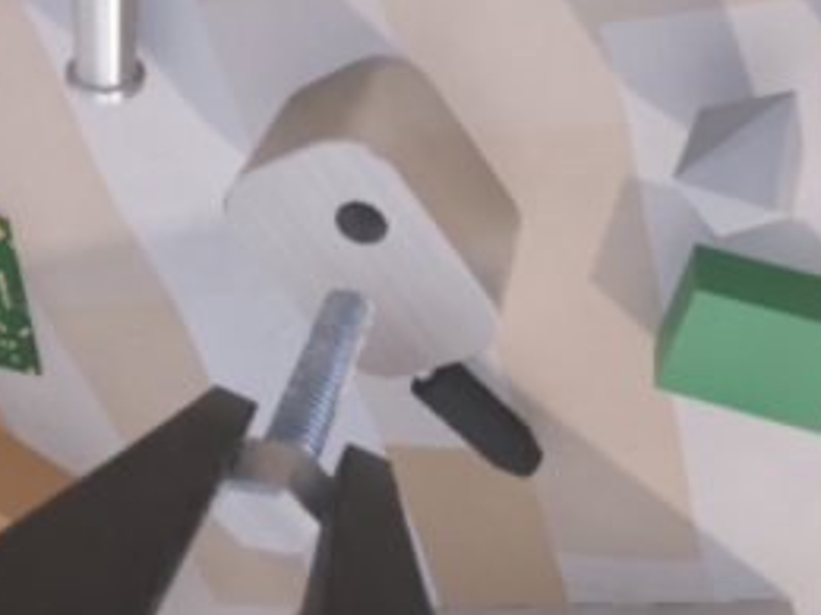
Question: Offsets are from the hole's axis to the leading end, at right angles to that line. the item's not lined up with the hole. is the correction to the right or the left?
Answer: to the left

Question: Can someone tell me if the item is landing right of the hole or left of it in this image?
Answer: It's landing right of it.
